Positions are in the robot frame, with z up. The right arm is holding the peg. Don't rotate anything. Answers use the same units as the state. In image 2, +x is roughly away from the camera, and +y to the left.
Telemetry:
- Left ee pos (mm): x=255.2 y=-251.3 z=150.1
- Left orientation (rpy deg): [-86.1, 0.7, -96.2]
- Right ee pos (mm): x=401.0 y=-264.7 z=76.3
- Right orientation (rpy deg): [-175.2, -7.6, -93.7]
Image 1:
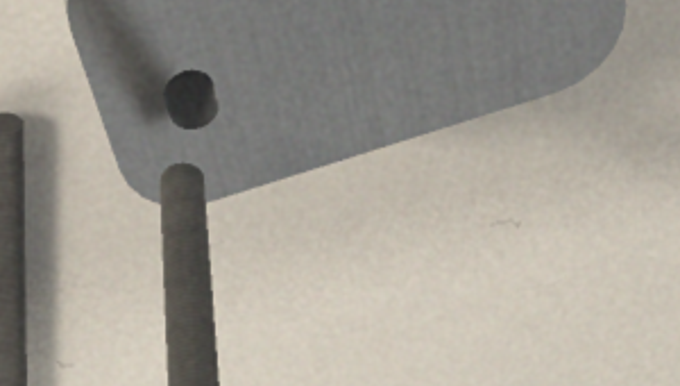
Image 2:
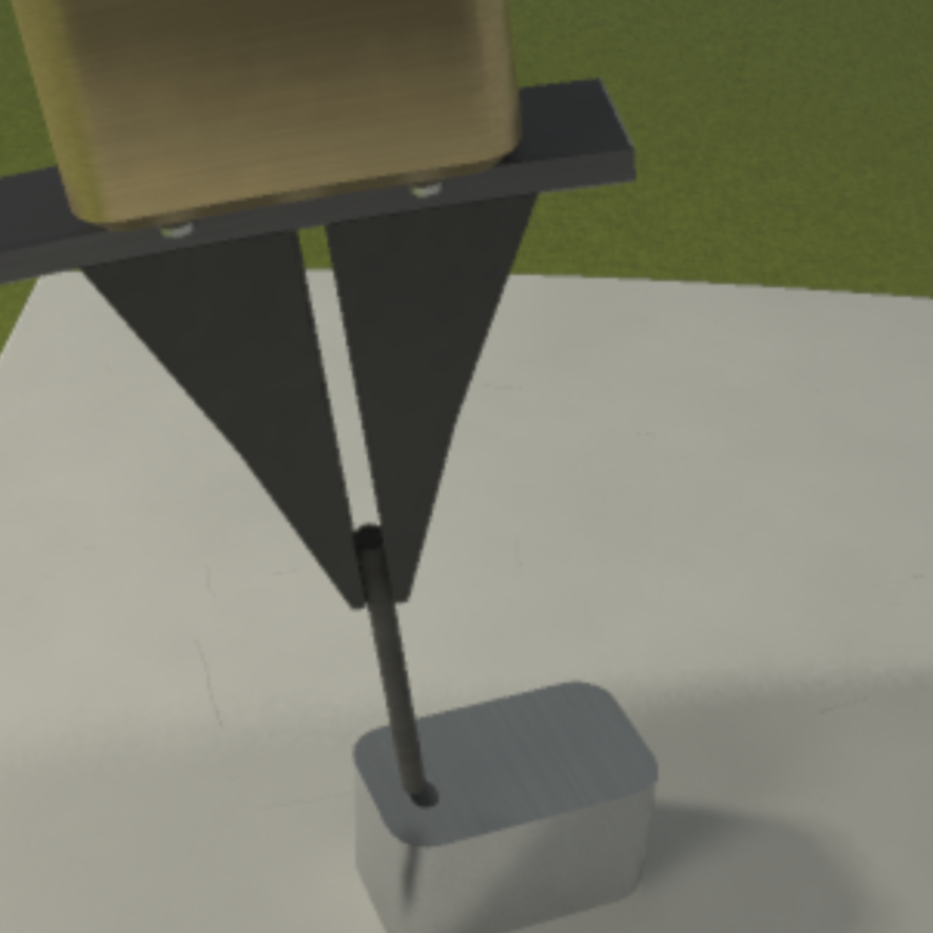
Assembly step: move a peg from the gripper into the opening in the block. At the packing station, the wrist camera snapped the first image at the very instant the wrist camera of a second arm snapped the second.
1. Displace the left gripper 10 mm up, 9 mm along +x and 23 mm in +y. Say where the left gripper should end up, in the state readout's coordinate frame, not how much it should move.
x=264.2 y=-228.3 z=160.1
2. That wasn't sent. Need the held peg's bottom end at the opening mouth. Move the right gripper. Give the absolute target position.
x=406.1 y=-267.6 z=67.5
